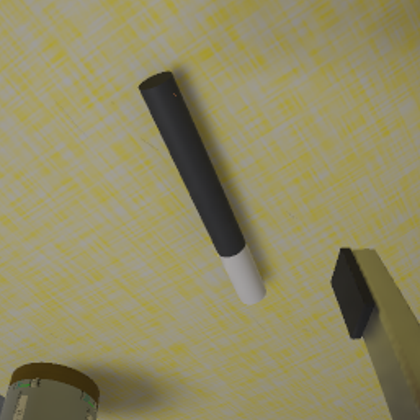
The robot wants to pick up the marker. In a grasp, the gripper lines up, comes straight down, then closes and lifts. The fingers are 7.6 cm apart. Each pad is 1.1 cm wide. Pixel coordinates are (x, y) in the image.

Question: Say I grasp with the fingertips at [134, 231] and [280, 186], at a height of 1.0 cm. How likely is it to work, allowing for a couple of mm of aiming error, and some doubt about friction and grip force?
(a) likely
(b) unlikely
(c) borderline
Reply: c
